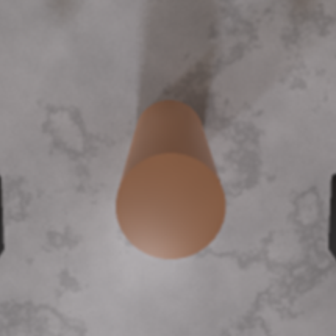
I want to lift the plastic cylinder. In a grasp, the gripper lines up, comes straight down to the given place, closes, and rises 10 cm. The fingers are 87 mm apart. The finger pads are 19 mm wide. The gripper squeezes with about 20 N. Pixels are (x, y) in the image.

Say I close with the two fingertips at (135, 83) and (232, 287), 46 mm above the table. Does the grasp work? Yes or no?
Yes
